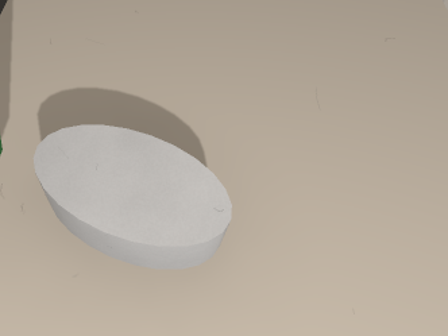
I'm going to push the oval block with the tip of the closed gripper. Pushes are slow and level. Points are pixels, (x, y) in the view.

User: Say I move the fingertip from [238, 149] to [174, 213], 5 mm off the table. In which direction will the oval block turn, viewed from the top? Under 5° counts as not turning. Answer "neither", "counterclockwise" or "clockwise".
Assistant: clockwise
